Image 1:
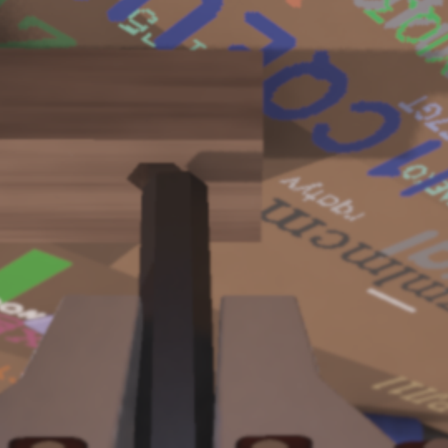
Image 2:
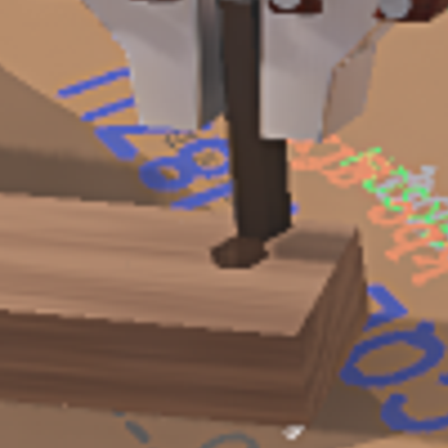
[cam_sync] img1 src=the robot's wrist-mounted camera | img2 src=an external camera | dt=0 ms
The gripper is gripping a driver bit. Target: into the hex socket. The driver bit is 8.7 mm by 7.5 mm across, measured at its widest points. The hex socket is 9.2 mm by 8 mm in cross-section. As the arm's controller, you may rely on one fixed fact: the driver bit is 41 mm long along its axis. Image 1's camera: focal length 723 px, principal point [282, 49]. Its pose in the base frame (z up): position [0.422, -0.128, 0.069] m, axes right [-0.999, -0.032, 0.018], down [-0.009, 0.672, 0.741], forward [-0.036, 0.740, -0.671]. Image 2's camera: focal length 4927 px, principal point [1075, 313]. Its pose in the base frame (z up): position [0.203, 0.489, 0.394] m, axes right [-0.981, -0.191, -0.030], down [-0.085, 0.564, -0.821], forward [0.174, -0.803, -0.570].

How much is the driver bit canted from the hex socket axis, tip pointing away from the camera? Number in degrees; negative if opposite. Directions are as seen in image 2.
4
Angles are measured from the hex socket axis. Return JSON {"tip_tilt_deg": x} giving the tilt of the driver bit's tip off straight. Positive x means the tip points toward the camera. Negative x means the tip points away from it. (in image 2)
{"tip_tilt_deg": -4}
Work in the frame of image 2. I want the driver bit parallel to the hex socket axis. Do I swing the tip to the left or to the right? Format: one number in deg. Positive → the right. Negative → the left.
3
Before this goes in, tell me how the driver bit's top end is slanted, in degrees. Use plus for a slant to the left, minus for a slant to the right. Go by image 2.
-3°
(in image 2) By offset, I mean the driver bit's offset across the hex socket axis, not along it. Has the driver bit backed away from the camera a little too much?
Yes
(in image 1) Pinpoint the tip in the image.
[175, 183]
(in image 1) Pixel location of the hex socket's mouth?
[159, 179]
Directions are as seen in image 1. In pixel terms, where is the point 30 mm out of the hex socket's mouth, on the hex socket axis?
[133, 415]
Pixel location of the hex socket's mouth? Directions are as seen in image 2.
[240, 252]
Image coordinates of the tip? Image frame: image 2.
[262, 226]
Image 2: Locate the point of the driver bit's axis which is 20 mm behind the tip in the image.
[254, 108]
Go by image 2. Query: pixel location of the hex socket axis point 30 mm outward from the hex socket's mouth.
[212, 68]
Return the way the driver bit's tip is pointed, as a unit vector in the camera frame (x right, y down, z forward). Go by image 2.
[-0.04, 0.79, 0.61]
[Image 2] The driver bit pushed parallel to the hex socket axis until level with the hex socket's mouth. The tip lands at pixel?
[265, 241]
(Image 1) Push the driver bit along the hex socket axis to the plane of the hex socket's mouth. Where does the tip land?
[176, 166]
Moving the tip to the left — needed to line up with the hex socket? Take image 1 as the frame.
Yes
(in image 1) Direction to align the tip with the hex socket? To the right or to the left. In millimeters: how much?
2 mm left
